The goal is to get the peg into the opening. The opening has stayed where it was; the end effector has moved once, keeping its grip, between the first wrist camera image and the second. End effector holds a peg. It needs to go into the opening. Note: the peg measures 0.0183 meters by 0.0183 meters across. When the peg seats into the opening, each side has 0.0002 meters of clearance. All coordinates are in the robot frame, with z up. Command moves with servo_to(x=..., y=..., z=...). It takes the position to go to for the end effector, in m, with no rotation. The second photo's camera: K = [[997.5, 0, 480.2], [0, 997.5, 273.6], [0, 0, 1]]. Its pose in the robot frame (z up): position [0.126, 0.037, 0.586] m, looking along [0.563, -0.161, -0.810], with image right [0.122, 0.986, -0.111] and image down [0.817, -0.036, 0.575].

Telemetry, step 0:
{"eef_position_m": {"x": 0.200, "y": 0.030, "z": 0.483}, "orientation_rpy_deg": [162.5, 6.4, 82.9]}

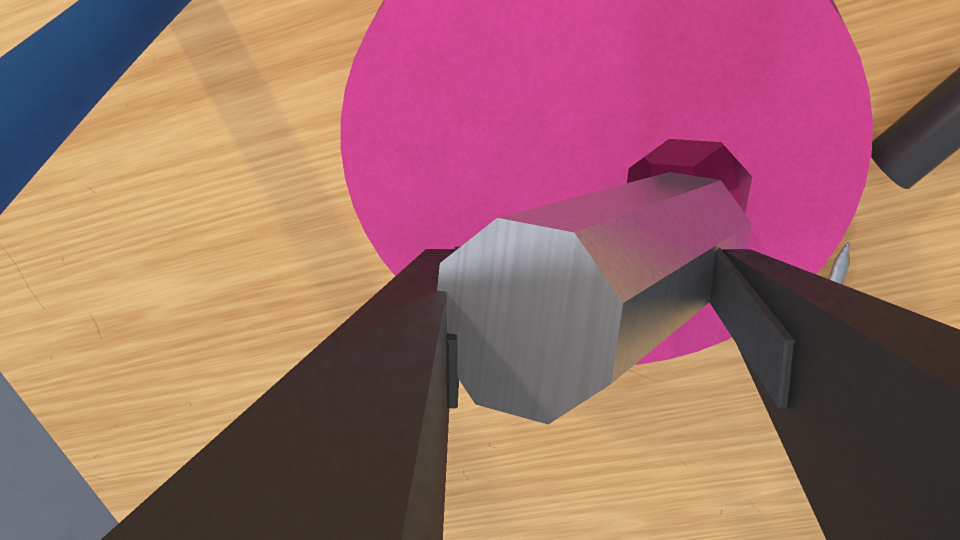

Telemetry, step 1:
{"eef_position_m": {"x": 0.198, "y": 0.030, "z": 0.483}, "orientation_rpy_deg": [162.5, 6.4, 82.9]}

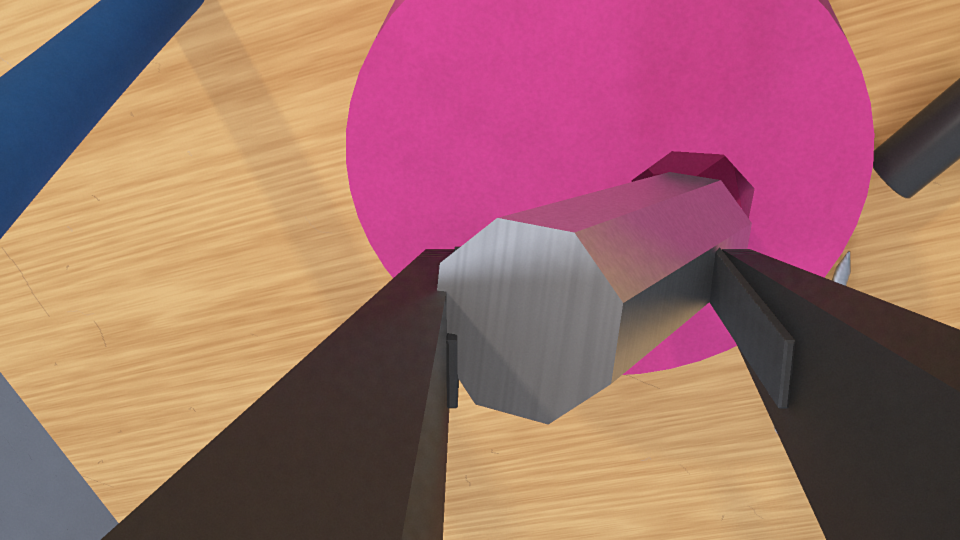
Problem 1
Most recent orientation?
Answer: [162.5, 6.4, 82.9]
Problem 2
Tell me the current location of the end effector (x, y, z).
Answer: {"x": 0.198, "y": 0.030, "z": 0.483}
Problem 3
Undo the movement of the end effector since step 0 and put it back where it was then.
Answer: servo_to(x=0.200, y=0.030, z=0.483)
